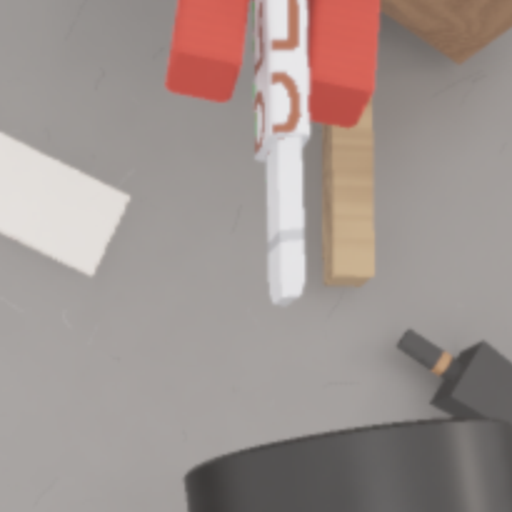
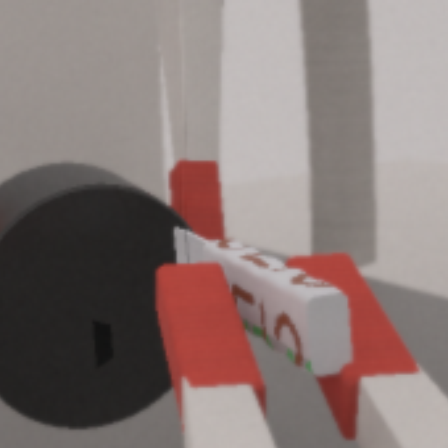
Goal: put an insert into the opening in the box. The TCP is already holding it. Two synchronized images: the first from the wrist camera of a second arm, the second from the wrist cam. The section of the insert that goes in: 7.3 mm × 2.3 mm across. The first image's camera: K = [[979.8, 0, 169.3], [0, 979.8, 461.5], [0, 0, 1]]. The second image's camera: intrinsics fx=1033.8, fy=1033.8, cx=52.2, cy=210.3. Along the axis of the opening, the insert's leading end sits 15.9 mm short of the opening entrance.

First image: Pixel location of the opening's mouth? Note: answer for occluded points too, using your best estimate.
[324, 460]
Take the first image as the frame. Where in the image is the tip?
[285, 300]
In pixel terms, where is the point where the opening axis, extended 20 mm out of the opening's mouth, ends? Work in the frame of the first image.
[301, 311]
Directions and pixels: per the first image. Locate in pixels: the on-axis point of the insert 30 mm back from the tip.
[278, 36]
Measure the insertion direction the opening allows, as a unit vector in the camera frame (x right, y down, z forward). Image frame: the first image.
[0.13, 0.98, -0.14]
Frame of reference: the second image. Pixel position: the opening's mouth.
[103, 342]
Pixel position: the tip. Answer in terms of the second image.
[181, 249]
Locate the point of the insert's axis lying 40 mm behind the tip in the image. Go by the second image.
[297, 315]
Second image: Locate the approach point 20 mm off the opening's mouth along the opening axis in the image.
[149, 392]
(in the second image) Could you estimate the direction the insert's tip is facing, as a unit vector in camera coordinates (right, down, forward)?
[-0.17, -0.13, 0.98]
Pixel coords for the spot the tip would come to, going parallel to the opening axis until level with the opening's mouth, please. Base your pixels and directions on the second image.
[141, 222]
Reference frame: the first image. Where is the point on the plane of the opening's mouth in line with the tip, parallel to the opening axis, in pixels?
[306, 441]
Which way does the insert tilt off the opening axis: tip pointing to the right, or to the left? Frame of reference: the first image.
Left
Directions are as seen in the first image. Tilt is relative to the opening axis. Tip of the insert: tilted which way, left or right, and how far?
6.9° to the left
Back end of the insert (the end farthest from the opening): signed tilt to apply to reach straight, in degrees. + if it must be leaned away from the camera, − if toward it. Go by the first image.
4.3°
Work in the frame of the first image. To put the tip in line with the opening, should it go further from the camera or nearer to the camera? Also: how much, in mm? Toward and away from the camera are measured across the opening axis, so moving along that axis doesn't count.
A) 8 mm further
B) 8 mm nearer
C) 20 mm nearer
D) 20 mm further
D
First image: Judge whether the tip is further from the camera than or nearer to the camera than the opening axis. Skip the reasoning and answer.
Nearer
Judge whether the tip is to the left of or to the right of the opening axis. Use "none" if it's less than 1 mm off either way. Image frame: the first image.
Left
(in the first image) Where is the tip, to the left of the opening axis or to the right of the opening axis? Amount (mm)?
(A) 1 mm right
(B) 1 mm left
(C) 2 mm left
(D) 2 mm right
C
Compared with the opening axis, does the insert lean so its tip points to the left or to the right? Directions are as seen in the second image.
Right
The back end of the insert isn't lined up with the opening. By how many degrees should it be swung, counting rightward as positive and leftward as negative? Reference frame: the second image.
+5.8°
